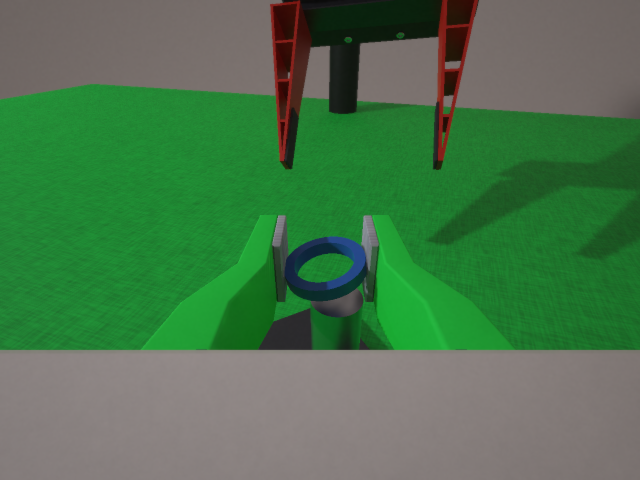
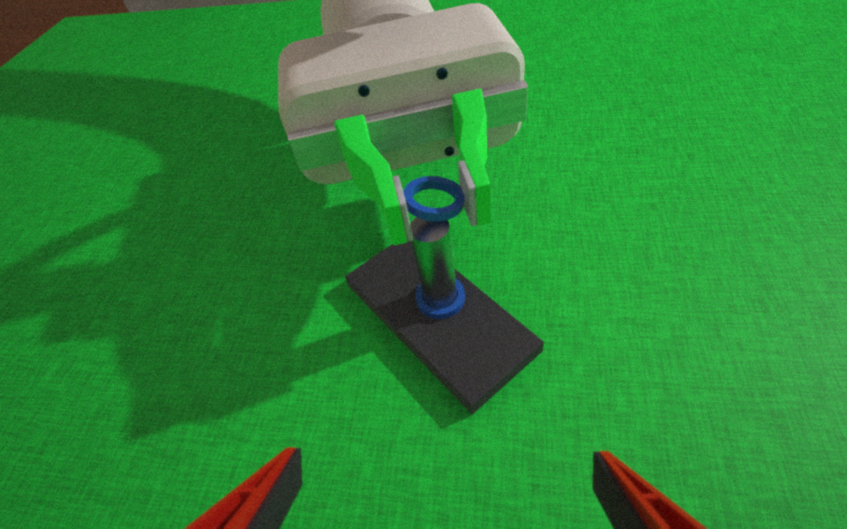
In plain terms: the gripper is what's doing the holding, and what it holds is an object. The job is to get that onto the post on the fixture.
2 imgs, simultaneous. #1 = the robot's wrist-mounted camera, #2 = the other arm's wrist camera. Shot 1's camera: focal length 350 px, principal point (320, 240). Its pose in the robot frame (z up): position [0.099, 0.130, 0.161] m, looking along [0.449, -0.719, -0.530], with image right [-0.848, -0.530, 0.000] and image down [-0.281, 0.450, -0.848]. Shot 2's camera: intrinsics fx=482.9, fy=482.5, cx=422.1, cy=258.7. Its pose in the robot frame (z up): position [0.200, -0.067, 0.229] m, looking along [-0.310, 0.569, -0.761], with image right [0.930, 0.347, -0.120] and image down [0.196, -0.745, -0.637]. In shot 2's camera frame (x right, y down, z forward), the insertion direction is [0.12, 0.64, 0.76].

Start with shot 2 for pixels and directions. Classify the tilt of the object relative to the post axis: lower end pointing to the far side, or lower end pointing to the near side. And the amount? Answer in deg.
5 deg to the near side
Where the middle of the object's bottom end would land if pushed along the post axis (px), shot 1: (326, 301)
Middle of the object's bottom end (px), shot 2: (433, 202)
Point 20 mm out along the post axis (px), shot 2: (423, 190)
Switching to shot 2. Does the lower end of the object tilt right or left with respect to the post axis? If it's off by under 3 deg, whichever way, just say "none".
Left
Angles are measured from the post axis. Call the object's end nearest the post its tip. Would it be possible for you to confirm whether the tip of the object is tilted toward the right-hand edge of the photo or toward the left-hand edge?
It is tilted toward the left-hand edge.
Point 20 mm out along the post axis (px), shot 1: (338, 244)
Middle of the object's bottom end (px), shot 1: (326, 272)
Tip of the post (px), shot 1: (336, 298)
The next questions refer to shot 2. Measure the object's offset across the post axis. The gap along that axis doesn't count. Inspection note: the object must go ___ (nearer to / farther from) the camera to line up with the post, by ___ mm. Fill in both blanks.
Nearer to, 2 mm
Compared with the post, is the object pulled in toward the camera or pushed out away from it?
Pushed out
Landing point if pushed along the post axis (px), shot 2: (436, 222)
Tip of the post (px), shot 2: (429, 227)
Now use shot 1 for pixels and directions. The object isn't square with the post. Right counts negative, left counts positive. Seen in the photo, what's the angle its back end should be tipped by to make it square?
-10°
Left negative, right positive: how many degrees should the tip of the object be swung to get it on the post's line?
-10°
